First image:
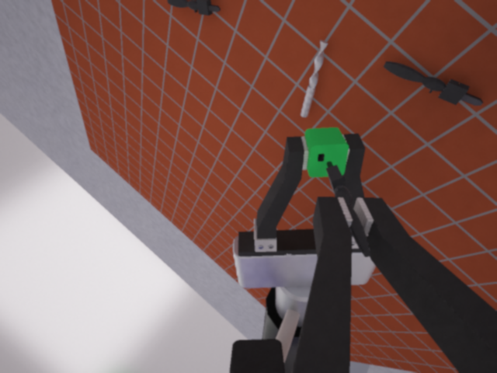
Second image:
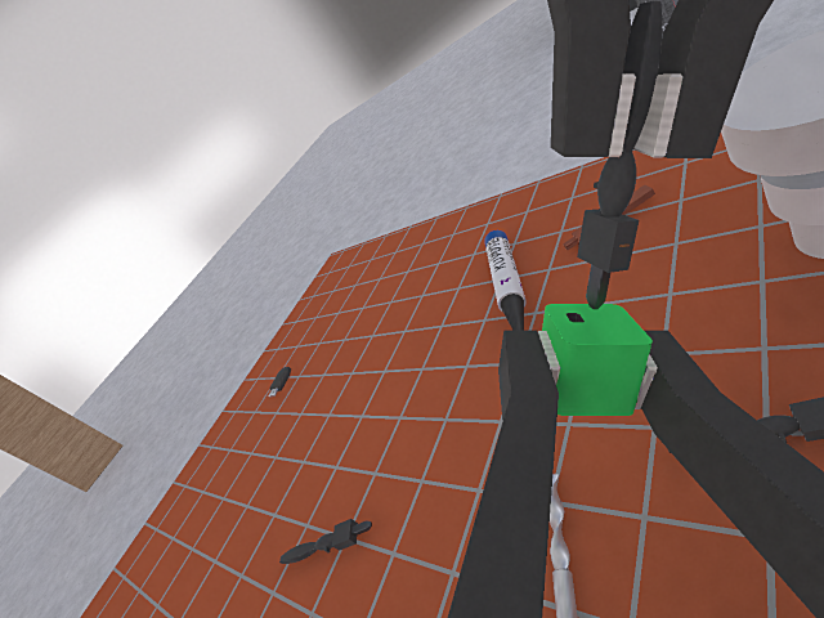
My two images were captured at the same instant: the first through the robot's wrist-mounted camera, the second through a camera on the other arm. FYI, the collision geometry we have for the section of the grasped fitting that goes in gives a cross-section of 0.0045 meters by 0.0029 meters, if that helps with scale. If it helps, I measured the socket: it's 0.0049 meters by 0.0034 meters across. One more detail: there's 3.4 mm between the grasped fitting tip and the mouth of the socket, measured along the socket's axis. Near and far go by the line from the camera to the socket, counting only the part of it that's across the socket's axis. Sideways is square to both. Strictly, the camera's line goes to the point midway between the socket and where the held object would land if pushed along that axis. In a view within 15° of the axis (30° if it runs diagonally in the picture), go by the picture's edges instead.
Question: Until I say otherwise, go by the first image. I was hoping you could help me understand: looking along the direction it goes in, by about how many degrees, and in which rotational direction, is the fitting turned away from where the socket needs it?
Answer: 19° counterclockwise

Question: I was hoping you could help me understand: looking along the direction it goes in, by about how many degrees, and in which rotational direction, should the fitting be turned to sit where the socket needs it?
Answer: 19° clockwise

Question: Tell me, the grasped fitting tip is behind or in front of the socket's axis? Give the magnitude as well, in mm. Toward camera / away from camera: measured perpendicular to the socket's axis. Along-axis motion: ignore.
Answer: 2.7 mm behind

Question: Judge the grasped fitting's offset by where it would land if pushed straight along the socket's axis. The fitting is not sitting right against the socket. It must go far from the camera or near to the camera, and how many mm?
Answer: Near to the camera, by 2.7 mm.

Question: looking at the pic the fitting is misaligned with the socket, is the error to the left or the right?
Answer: to the right

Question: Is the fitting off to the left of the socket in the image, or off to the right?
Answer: It's off to the right.

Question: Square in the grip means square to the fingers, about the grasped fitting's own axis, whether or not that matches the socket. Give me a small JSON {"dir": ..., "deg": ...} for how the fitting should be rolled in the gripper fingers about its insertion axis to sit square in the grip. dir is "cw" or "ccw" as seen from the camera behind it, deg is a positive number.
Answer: {"dir": "cw", "deg": 24}

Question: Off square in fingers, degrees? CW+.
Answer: -24°
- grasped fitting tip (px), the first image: (328, 162)
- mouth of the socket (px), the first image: (321, 157)
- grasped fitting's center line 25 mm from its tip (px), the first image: (340, 190)
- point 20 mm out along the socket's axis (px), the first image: (329, 178)
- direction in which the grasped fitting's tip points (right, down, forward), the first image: [0.00, -0.59, 0.80]
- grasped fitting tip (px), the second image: (593, 307)
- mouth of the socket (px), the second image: (574, 317)
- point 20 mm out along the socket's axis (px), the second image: (588, 241)
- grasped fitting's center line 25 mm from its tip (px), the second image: (612, 206)
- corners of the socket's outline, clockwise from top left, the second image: (565, 313), (578, 313), (584, 322), (571, 322)
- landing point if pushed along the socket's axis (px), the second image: (591, 320)
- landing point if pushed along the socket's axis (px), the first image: (327, 159)
